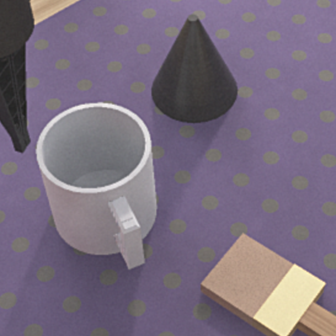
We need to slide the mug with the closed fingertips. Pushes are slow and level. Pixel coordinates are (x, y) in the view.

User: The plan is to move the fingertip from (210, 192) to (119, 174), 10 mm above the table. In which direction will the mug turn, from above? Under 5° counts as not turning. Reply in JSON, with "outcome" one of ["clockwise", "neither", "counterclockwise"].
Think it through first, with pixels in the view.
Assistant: In the view, it goes mostly left.
The center of mass is at (103, 190). Projected to the push's height, it's at (107, 209).
The push's line passes above the center of mass.
Pushing left, above the center of mass, turns it counterclockwise.
Answer: {"outcome": "counterclockwise"}
